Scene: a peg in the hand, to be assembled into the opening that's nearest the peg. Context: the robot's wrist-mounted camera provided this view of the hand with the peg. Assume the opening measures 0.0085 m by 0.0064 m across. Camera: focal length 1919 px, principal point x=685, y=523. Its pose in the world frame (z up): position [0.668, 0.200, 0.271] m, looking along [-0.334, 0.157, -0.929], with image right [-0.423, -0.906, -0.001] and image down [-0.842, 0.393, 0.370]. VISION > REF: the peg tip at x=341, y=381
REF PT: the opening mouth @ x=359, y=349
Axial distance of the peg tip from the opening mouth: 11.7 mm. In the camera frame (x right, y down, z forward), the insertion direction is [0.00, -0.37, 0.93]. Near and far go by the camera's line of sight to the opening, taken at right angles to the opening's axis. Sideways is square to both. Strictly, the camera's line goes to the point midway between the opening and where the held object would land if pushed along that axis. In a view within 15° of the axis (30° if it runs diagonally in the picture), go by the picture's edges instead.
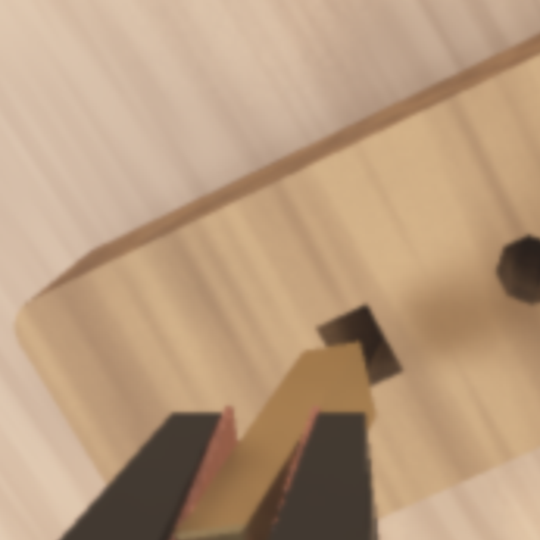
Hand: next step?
Turn the peg 16° counterclockwise, as seen from its rear end. Then push it straight in.
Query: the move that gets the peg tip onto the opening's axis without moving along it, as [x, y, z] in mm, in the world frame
[0.0, -0.1, 0.0]
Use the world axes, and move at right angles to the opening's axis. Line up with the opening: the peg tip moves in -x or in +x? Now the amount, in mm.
0.0 mm
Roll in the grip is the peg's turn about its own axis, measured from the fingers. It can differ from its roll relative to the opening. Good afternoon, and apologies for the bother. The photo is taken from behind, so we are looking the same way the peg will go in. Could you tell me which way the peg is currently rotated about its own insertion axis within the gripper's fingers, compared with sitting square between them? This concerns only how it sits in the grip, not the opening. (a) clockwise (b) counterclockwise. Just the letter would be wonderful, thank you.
b
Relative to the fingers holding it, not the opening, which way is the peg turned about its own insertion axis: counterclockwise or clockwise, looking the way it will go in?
Counterclockwise
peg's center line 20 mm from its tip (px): x=299, y=448
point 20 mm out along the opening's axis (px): x=327, y=407
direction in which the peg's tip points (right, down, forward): [0.02, -0.38, 0.92]
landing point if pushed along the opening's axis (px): x=359, y=349
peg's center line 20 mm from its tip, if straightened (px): x=304, y=446
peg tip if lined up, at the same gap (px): x=341, y=382
